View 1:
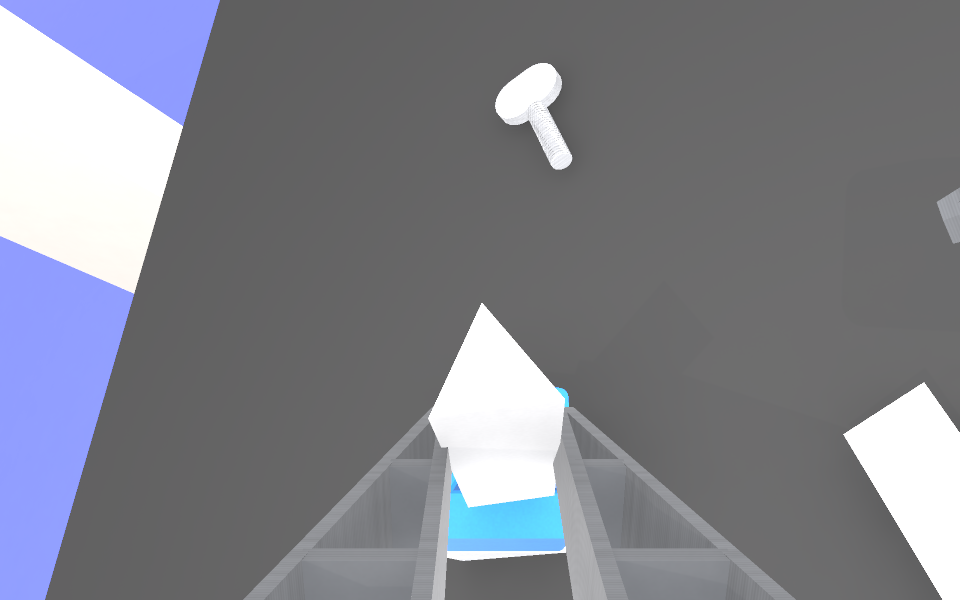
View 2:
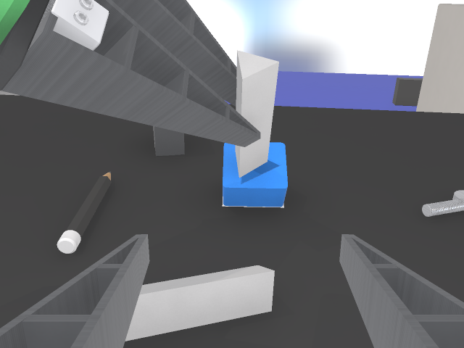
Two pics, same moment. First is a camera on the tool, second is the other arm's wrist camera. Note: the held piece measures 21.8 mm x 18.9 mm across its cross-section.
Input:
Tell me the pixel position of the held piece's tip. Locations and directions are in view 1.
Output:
(507, 476)
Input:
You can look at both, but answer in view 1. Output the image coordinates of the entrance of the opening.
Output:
(505, 459)
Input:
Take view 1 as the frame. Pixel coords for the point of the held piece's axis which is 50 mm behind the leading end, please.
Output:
(498, 418)
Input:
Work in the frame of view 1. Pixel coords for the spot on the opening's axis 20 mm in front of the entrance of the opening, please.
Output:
(507, 438)
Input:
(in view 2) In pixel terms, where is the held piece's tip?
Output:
(247, 163)
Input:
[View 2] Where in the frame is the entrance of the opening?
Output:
(254, 164)
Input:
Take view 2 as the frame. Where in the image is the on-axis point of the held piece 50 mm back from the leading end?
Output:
(250, 103)
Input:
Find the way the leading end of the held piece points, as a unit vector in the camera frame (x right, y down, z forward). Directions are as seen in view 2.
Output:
[-0.01, 0.60, 0.80]
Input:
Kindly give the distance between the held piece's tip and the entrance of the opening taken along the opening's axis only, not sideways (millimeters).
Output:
2 mm
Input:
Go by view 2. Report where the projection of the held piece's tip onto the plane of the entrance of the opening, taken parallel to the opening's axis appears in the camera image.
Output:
(247, 164)
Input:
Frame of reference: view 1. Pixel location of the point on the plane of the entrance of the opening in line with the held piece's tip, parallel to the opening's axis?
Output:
(507, 478)
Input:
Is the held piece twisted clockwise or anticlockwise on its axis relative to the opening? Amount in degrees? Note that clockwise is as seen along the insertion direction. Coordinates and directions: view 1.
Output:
anticlockwise, 7°
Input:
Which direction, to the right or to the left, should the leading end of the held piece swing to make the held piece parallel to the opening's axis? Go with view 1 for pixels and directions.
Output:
left
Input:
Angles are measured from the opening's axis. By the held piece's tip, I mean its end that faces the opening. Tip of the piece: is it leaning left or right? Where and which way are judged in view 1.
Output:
Right.
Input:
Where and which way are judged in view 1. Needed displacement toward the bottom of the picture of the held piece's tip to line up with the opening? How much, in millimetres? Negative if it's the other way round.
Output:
-5
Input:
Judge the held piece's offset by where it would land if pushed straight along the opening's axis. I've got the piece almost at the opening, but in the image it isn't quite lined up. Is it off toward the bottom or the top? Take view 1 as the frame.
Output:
bottom
